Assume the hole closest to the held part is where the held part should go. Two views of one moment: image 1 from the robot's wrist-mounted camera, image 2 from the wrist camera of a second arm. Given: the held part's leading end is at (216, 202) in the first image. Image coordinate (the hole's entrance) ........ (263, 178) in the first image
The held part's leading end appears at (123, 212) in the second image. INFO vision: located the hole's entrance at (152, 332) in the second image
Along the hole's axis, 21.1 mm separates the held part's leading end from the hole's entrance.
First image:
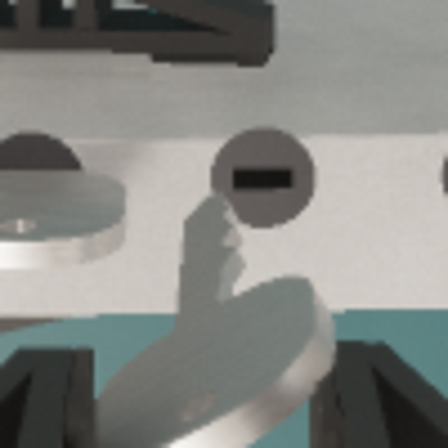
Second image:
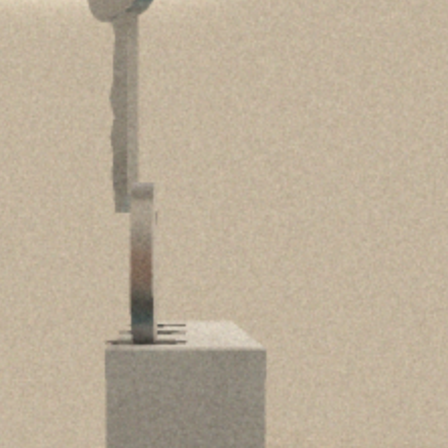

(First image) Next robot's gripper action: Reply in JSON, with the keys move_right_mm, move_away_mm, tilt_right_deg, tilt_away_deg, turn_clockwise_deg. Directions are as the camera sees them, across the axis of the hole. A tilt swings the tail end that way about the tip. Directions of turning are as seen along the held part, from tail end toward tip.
{"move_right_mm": 5.5, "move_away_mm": 5.2, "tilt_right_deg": 2, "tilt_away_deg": 0, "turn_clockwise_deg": 31}

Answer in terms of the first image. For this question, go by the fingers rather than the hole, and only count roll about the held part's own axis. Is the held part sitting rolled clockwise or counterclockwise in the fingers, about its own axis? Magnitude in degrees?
counterclockwise, 31 deg

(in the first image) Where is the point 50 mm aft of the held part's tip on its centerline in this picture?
(206, 414)

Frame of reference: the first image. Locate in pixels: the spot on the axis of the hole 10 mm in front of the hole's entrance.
(266, 207)

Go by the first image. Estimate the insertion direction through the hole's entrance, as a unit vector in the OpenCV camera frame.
[-0.01, -0.29, 0.96]

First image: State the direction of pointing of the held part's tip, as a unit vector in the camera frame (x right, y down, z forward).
[0.03, -0.30, 0.95]

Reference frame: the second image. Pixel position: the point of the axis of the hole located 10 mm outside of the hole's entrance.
(152, 277)

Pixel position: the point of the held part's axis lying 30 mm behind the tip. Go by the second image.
(123, 32)

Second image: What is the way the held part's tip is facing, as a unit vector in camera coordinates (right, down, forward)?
[-0.01, 0.99, 0.12]

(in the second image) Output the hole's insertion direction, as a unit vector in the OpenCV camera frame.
[0.00, 1.00, 0.09]

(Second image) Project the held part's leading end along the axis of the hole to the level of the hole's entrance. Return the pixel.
(124, 334)

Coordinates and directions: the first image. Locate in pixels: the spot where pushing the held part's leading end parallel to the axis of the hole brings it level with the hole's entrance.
(214, 141)
